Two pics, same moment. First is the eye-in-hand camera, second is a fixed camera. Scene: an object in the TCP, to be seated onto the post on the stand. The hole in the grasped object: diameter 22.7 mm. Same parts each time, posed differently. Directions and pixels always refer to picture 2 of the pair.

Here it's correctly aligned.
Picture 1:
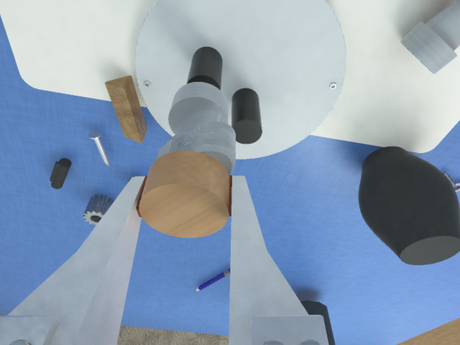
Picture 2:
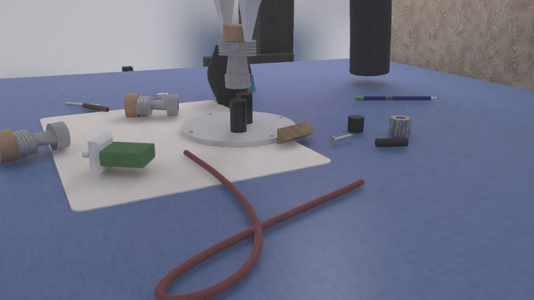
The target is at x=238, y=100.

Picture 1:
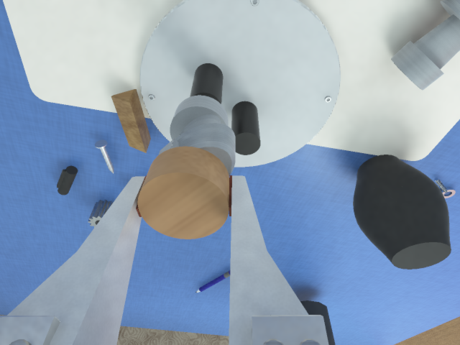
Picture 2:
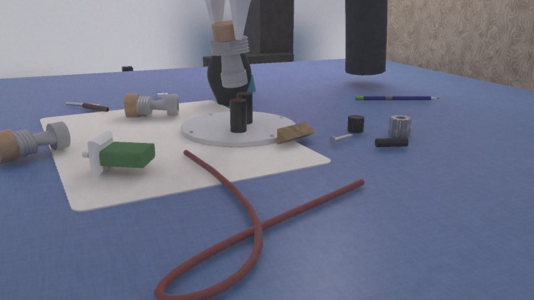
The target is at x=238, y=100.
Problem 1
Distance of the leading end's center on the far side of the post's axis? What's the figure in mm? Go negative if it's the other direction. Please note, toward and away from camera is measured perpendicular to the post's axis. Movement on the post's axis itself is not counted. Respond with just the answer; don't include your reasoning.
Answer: -3
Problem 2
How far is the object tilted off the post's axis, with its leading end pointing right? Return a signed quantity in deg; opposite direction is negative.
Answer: 7
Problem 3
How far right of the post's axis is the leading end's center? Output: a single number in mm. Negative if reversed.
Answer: -3
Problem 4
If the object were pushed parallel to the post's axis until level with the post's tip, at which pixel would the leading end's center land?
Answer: x=235, y=100

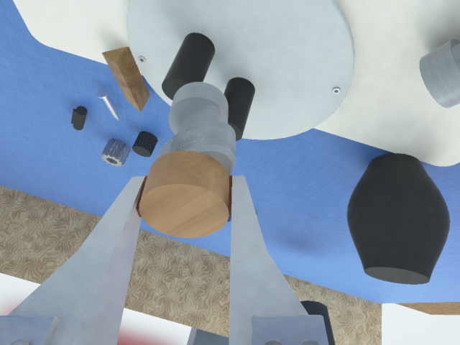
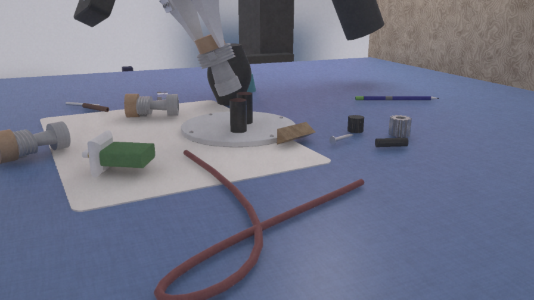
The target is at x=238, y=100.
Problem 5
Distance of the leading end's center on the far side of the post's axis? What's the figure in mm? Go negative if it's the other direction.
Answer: 13
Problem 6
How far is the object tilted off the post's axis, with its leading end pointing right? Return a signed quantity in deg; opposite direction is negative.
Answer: 21
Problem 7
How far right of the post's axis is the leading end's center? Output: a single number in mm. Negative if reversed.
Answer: -9
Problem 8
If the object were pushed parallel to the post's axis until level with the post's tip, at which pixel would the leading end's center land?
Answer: x=230, y=97

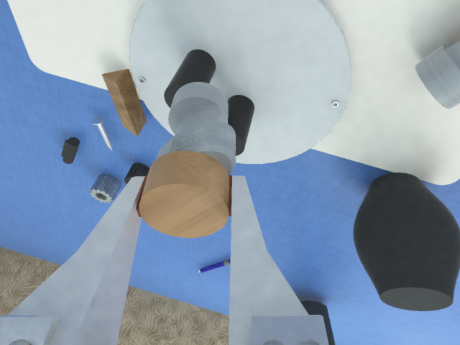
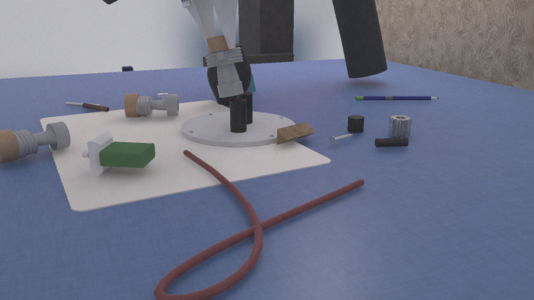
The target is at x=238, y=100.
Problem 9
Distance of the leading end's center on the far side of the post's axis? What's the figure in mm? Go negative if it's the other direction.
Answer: 10
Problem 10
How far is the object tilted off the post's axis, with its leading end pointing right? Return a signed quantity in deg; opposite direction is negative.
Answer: 11
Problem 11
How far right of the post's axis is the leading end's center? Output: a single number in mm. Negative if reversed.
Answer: -8
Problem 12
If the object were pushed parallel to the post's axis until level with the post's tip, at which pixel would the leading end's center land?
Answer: x=231, y=98

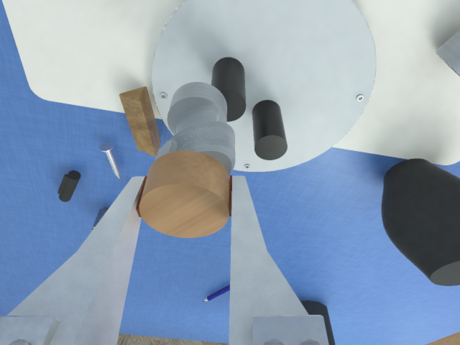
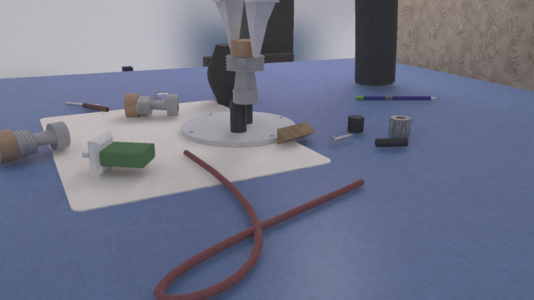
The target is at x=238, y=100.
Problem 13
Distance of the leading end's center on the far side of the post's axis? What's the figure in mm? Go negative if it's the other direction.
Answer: -12
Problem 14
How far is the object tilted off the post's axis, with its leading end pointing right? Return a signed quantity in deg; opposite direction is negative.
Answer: 0
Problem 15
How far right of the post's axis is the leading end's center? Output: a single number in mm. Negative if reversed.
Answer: 10
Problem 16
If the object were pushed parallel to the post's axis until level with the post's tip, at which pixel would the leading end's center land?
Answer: x=245, y=102

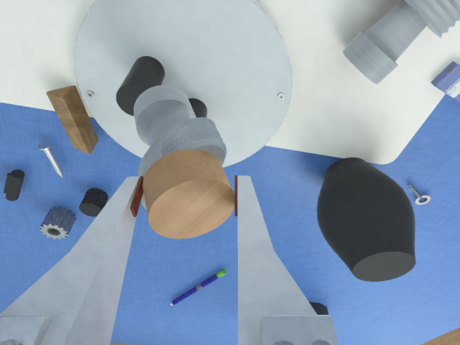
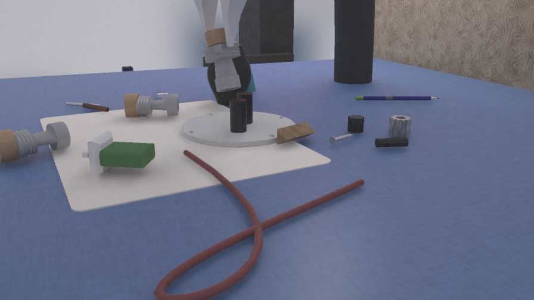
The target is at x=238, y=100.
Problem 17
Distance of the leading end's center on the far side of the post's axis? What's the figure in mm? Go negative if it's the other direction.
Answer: 15
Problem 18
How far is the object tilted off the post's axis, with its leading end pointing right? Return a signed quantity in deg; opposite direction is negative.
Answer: 10
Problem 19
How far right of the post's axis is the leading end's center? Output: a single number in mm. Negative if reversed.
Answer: -11
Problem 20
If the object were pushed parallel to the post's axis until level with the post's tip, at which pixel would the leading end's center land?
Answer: x=229, y=97
